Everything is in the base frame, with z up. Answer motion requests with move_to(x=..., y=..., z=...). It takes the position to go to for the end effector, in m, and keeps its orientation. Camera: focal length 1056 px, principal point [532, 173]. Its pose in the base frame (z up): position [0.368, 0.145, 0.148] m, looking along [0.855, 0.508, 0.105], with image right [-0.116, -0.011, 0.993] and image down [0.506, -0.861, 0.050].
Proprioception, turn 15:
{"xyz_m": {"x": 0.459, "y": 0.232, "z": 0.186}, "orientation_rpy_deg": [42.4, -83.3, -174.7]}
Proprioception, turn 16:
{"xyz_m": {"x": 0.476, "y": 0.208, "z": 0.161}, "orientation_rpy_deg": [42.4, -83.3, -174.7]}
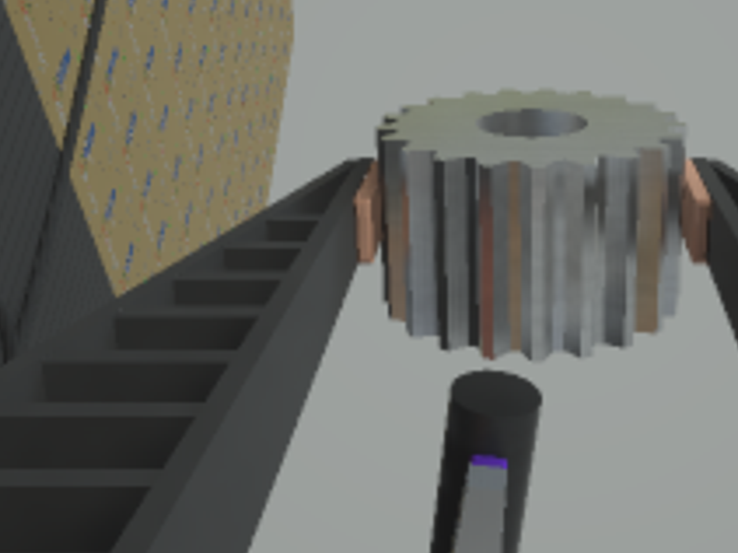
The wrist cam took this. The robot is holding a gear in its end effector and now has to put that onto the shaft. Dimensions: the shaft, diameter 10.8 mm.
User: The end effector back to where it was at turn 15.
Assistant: move_to(x=0.459, y=0.232, z=0.186)
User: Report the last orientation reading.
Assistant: [42.4, -83.3, -174.7]
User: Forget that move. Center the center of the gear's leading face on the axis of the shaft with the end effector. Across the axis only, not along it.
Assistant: move_to(x=0.473, y=0.205, z=0.158)
